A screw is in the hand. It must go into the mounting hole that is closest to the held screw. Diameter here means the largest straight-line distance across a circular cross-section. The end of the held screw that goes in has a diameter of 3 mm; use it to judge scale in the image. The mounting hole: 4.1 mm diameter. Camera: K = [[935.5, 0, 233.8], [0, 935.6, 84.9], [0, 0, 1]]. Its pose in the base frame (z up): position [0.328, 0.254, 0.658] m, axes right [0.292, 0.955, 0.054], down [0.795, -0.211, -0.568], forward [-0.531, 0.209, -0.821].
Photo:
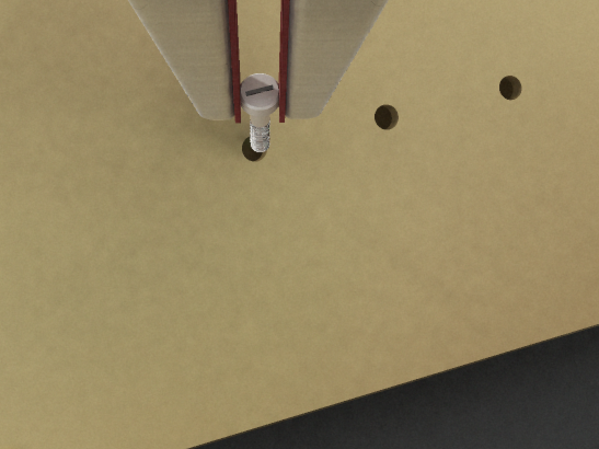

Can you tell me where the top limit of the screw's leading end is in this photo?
(260, 135)
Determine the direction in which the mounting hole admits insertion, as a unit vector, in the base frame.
[-0.51, 0.00, -0.86]
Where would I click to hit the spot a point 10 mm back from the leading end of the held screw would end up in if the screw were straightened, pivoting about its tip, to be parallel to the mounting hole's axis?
(276, 142)
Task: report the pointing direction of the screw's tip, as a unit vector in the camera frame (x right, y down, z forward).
[0.03, 0.48, 0.88]
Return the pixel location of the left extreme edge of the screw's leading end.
(250, 144)
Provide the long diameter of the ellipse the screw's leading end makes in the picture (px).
20
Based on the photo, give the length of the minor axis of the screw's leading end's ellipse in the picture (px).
18
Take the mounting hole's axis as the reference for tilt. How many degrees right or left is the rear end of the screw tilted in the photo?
12° left.
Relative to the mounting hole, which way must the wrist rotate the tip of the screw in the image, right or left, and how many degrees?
Left, 12 degrees
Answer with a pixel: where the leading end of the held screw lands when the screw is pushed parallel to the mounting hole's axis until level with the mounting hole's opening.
(254, 144)
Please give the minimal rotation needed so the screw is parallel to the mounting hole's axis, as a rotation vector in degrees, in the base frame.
[-6, 26, 3]
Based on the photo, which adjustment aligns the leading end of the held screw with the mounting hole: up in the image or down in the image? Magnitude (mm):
0.6 mm down
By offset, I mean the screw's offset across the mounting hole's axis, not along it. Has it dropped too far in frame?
No
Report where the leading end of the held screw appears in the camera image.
(260, 143)
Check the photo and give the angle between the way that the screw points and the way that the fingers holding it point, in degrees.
0
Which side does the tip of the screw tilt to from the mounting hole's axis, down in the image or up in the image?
Down
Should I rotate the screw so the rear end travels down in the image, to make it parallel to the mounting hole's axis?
Yes
